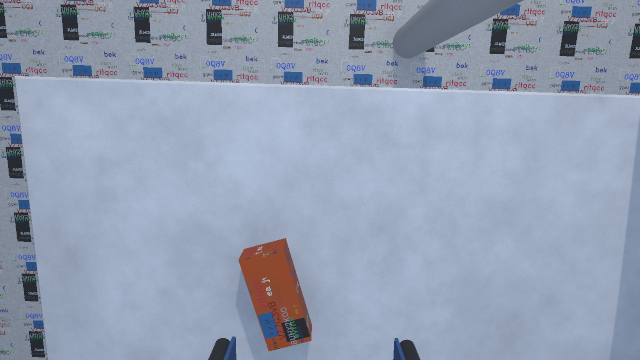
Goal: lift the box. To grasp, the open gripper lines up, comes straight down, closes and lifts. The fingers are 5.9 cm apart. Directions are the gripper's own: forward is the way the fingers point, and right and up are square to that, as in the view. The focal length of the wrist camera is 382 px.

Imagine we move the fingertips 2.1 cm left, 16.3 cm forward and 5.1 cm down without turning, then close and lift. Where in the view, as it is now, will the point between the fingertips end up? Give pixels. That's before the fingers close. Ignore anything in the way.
(289, 286)

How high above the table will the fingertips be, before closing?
0.7 cm

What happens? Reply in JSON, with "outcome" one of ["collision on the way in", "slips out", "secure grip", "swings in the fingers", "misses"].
{"outcome": "collision on the way in"}

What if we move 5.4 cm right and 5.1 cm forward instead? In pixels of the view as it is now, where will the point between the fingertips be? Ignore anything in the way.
(422, 295)
